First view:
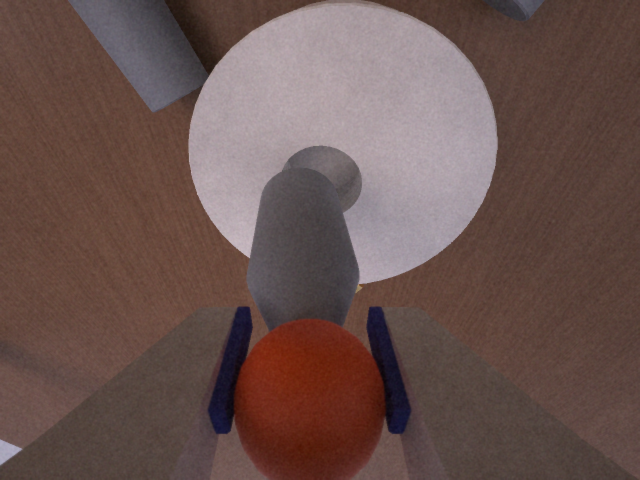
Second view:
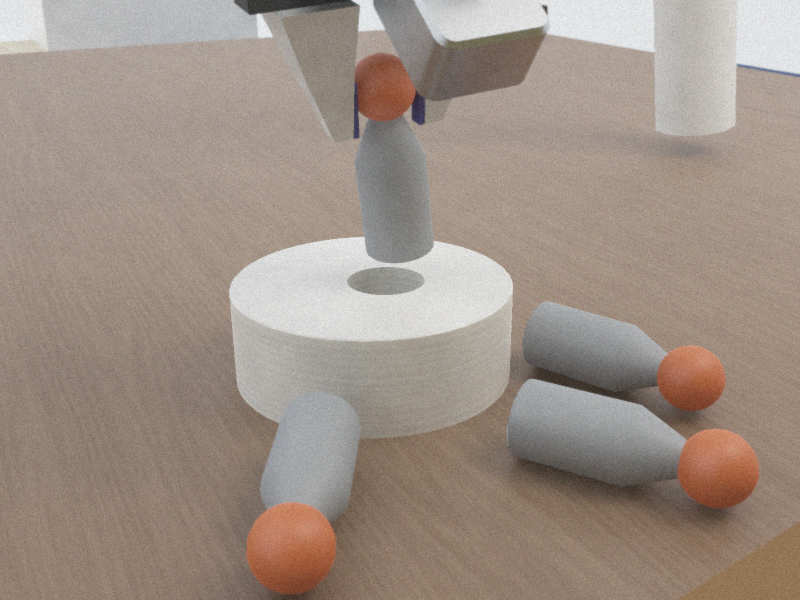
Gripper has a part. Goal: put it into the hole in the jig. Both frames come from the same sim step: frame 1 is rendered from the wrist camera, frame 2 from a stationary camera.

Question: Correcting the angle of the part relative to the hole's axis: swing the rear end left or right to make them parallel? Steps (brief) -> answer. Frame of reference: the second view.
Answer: Leading end at (400, 247)
50 mm back along its center line: (385, 118)
If it were straight, that would be at (398, 112)
The difference has a component of 13.1 px left
At about 2.88 px/mm, that's 13.1 / 2.88 = 4.5 mm
Its rear end leans asin(4.5 / 50) = 5° that way, so its leading end points right
Answer: right

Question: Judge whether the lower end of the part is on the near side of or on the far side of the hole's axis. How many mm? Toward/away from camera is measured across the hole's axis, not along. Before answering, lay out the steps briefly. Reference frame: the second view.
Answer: The second view: leading end at (400, 247), hole at (385, 280)
The first view: leading end at (299, 204), hole at (320, 185)
Let g be the gap along the axis, d the offset away from the second view's camera, and s the offset to the right in the second view
s ≈ 5.4 mm
In the second view it looks 12.2 mm out along the axis: 0.93 g + 0.36 d = 12.2
In the first view it looks 6.8 mm out along the axis: 0.51 g + 0.81 d - 0.3 s = 6.8
Solving: g = 12.0 mm, d = 2.8 mm
Answer: 2.8 mm to the far side

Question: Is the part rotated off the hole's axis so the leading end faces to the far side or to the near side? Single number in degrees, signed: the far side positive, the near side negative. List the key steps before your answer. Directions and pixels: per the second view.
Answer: If it were straight, the part would be seen about 71° from end-on
It's seen about 63° from end-on
Its rear end leans 71 - 63 = 8° to the near side, so its leading end points to the far side
Answer: 8

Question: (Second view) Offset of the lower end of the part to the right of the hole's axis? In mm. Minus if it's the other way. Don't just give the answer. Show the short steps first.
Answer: Leading end at (400, 247), hole at (385, 280)
Gap along the axis ≈ 11.9 mm
Pushed straight in, it lands at (400, 277)
Its miss has a component of 14.5 px right
Scale that way ≈ 2.67 px/mm
Offset = 14.5 / 2.67 = 5.4 mm
Answer: 5.4
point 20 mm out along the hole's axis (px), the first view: (316, 218)
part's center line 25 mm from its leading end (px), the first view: (302, 251)
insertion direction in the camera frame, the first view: [0.09, -0.65, 0.75]
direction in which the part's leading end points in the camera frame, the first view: [-0.05, -0.58, 0.81]
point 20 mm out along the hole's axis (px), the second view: (385, 229)
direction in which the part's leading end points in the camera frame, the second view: [0.10, 0.86, 0.51]
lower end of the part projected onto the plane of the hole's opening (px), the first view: (303, 185)
